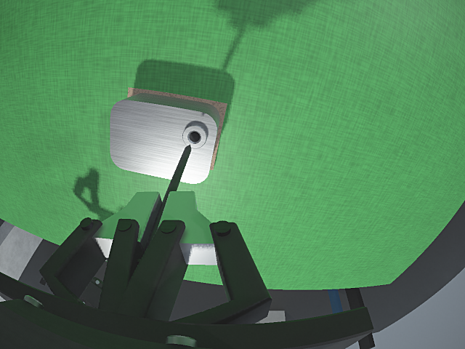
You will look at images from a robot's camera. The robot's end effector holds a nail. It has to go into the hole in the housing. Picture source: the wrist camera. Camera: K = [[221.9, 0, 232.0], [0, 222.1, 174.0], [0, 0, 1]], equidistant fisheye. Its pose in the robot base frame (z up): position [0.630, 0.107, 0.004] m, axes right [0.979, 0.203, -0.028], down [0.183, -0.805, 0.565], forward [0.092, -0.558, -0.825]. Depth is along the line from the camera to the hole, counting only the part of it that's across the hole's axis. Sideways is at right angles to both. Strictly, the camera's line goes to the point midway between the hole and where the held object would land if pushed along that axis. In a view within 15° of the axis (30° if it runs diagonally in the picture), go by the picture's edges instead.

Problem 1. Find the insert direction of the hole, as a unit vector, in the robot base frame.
[0.00, -0.12, -0.99]
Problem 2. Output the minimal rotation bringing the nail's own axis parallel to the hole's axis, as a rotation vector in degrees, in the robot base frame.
[-5, 0, 0]
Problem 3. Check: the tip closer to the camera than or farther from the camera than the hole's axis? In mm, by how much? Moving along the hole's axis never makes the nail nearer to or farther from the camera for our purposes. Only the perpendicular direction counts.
Farther, 0.6 mm
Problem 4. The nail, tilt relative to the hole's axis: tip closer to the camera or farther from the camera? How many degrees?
Closer, 4.7°
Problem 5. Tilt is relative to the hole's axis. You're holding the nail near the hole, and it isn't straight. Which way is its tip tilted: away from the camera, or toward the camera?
toward
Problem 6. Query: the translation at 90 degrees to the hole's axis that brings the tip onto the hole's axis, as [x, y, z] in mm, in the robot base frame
[0.4, 0.5, -0.1]
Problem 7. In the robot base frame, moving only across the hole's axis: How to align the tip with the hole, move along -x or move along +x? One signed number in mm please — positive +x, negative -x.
+0.4
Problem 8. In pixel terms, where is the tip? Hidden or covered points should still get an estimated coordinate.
[190, 144]
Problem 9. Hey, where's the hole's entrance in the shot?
[194, 137]
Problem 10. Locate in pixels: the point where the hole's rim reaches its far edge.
[192, 141]
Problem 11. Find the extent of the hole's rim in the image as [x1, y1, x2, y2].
[188, 132, 199, 142]
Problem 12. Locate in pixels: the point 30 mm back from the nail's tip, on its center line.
[178, 174]
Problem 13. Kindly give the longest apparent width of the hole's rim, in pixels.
11 px
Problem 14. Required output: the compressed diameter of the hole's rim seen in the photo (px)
10 px
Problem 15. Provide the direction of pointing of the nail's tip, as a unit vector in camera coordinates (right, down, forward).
[0.01, -0.54, 0.84]
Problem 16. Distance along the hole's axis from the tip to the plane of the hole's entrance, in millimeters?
12.2 mm
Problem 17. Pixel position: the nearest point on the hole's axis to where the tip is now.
[190, 144]
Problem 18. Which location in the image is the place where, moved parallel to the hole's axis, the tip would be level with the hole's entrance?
[193, 137]
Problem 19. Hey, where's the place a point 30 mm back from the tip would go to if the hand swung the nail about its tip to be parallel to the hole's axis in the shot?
[177, 169]
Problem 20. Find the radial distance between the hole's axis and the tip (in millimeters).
0.6 mm
